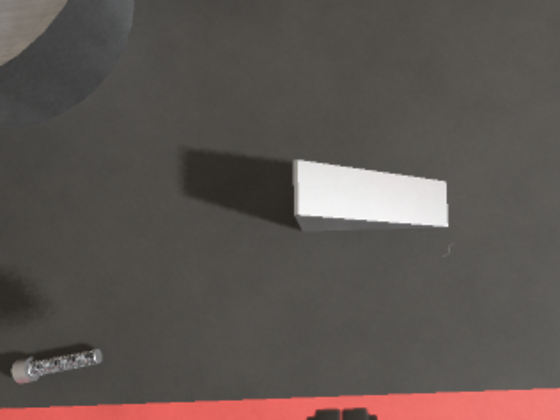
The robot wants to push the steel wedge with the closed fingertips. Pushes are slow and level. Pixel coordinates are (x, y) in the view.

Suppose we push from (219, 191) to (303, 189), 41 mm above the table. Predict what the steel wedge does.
It slides along with almost no turn.
